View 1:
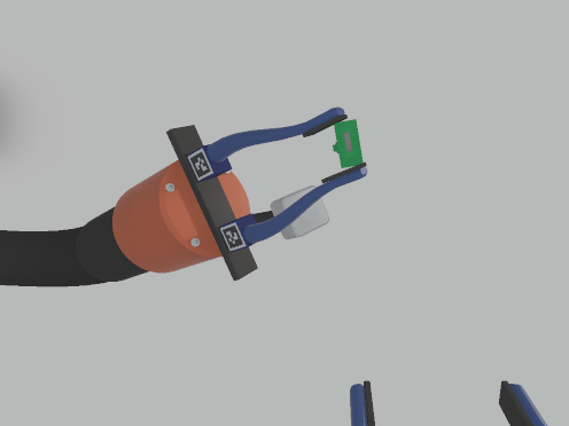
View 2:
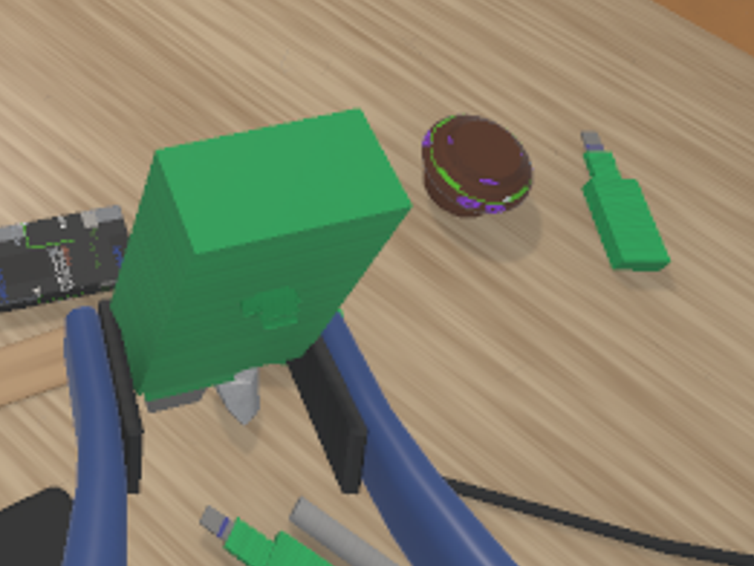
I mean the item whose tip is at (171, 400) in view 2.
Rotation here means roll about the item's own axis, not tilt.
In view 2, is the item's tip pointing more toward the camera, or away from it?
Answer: away

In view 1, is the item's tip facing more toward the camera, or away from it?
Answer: toward

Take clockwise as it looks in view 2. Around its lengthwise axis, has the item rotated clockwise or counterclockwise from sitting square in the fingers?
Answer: counterclockwise
